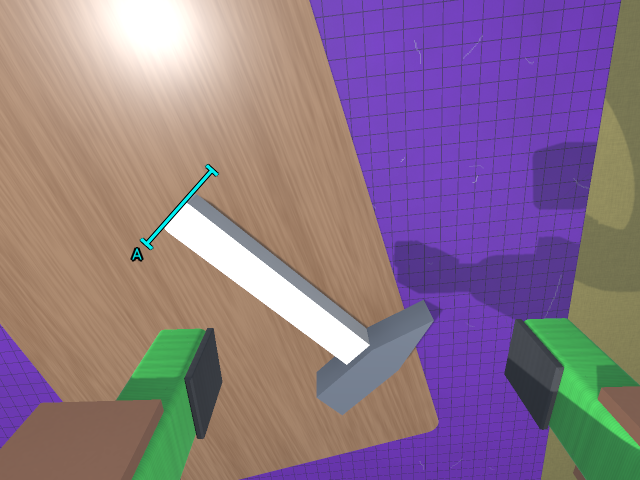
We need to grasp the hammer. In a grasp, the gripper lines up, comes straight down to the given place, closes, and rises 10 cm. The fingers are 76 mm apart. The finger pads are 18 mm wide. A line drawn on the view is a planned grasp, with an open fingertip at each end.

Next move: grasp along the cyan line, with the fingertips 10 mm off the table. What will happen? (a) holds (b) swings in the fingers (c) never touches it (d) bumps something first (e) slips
b

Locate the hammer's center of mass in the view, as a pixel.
[358, 354]
